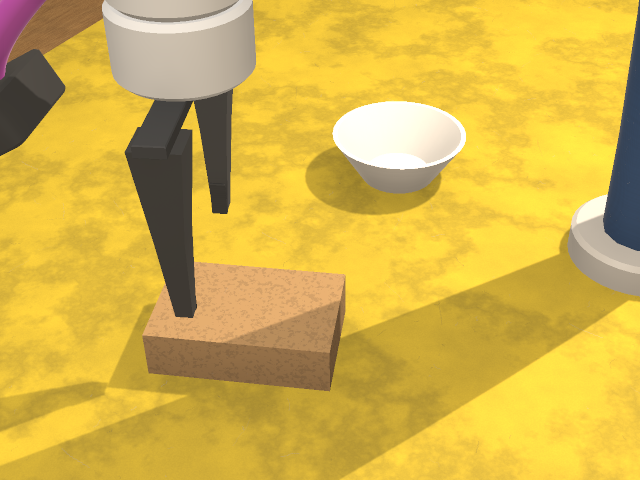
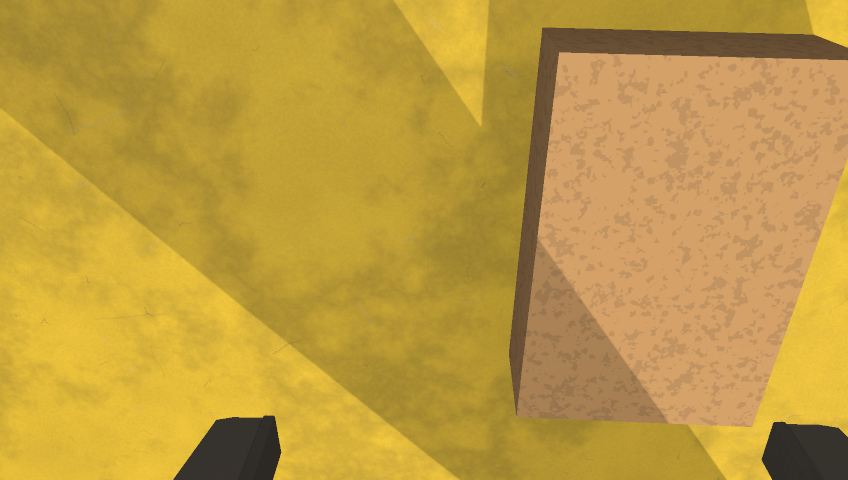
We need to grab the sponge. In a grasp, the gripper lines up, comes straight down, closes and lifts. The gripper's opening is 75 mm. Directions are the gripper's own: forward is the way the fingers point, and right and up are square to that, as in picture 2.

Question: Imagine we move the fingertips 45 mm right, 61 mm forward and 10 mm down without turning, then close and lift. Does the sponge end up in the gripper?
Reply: No.

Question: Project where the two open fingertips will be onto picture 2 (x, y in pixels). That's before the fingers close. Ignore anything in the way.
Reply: [524, 281] and [837, 282]

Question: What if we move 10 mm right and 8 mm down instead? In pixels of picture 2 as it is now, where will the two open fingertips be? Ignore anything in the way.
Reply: [345, 470] and [818, 477]

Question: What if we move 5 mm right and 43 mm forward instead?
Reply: [350, 285] and [702, 286]

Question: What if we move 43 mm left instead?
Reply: [12, 429] and [480, 435]

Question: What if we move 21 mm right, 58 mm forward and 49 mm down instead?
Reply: [429, 407] and [709, 410]
